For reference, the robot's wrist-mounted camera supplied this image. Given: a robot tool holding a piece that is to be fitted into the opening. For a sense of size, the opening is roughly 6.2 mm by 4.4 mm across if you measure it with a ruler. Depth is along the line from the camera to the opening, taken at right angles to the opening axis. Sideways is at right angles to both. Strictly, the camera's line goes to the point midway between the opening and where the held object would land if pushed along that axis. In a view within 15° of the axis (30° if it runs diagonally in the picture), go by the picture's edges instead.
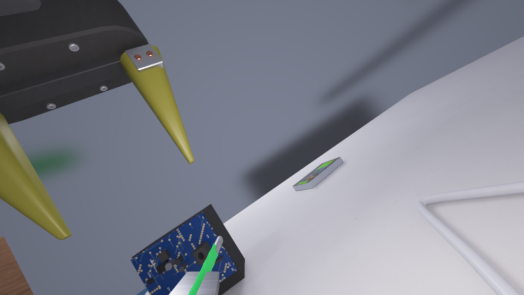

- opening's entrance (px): (200, 256)
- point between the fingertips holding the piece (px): (204, 276)
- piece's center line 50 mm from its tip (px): (198, 288)
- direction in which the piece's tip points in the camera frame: [0.00, 0.00, 1.00]
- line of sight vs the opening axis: 23.3°
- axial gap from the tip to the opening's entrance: 21 mm
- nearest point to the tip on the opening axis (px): (194, 268)
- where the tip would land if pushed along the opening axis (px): (223, 231)
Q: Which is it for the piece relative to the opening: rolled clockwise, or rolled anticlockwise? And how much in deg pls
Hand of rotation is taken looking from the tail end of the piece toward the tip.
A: Hard to tell from this view: somewhere between 34.0° clockwise and 0.0°. I'd look again from closer, or from another side.
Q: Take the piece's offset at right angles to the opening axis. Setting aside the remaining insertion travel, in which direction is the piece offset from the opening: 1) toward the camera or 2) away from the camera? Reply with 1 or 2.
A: 1
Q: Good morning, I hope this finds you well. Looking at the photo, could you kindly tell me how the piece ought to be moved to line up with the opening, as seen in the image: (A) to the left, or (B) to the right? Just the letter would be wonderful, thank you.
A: A
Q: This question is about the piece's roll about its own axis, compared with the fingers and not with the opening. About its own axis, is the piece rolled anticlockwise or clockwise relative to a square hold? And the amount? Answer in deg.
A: Unclear from this view: somewhere between 2.0° anticlockwise and 37.0° anticlockwise. I'd look again from closer, or from another side.
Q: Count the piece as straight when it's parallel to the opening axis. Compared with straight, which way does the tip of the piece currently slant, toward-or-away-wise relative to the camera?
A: Toward the camera
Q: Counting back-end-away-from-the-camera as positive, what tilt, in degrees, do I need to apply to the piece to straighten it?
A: -9.4 degrees
